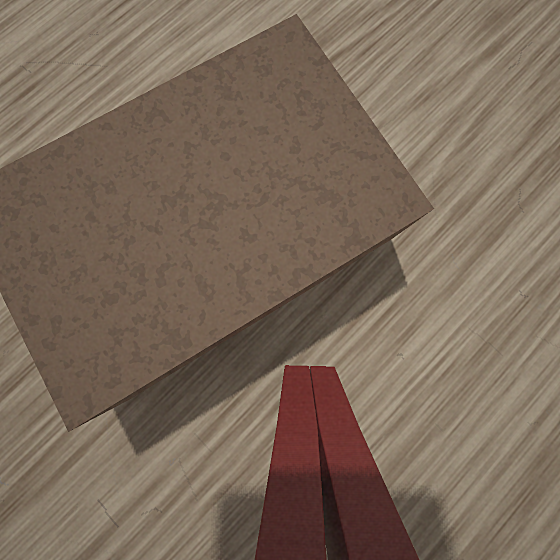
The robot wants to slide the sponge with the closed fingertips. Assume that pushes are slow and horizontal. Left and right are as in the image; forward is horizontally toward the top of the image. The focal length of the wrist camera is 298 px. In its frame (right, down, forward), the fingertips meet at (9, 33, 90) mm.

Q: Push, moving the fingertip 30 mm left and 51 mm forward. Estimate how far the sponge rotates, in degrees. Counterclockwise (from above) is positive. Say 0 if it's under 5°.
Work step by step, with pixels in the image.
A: The push goes from (308, 387) to (215, 226).
In the image, it goes mostly up.
The center of mass is at (207, 220). Projected to the push's height, it's at (210, 224).
The push's line passes through the center of mass.
Pushing up, through the center of mass, slides it with almost no turn.
Answer: 0

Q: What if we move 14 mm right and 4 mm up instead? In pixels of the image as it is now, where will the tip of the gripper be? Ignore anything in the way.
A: (357, 390)
